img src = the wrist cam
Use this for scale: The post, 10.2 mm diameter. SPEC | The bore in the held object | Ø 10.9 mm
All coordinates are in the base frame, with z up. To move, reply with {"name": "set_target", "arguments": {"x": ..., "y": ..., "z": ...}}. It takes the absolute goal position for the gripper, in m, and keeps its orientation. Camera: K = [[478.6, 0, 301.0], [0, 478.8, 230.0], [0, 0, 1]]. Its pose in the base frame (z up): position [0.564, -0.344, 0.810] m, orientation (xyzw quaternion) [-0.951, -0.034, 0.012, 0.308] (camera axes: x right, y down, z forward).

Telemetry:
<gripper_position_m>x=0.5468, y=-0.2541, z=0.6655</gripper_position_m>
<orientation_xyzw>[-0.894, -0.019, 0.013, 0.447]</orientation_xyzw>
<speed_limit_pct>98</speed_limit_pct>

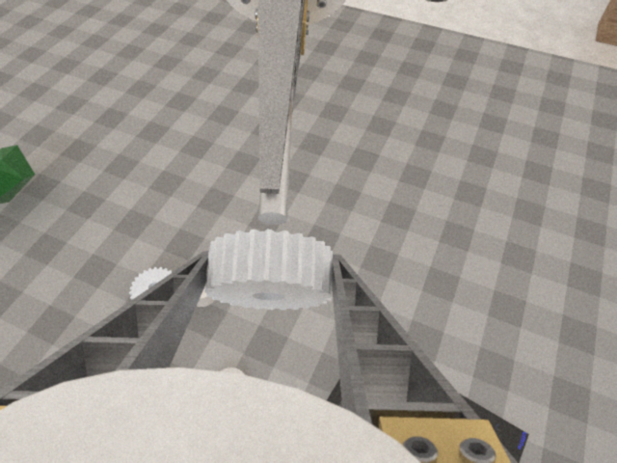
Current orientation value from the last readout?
[-0.894, -0.019, 0.013, 0.447]
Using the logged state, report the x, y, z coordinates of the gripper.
x=0.5468, y=-0.2541, z=0.6655
